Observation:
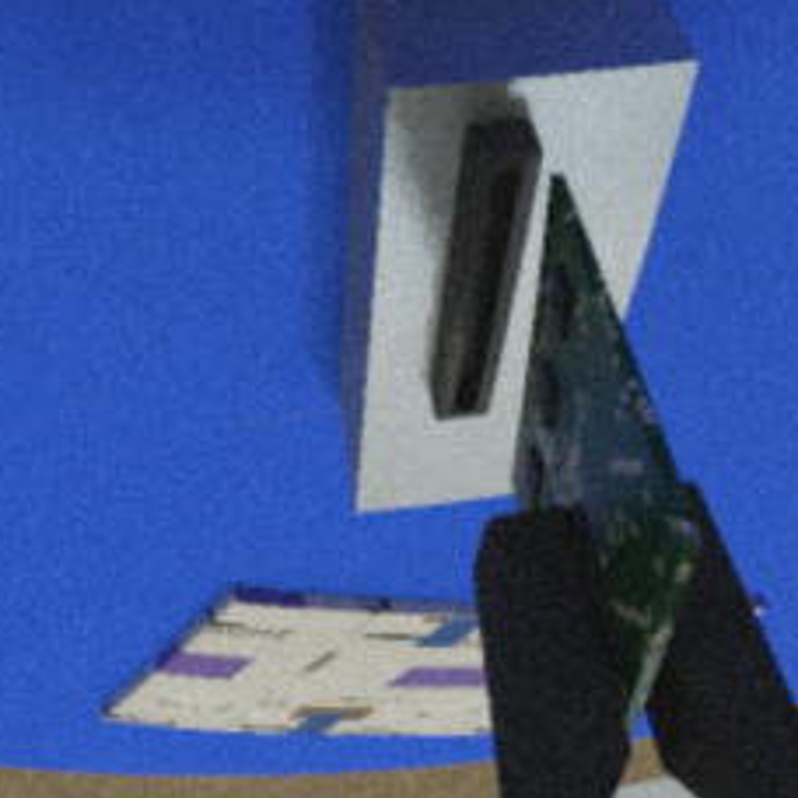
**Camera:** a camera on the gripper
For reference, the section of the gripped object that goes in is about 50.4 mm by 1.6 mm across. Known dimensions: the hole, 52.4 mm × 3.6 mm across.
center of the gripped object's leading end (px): (535, 342)
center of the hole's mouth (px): (484, 306)
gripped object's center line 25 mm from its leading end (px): (577, 493)
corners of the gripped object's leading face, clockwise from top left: (549, 177), (563, 176), (522, 475), (510, 476)
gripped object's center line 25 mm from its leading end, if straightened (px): (587, 519)
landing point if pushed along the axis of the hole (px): (515, 273)

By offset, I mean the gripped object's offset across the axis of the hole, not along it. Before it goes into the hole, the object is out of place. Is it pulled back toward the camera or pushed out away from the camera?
Pulled back

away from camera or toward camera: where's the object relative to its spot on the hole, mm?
toward camera, 5.1 mm

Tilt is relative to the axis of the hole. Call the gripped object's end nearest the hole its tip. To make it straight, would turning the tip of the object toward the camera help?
Yes

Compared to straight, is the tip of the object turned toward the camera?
No
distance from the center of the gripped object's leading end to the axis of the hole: 0.0071 m
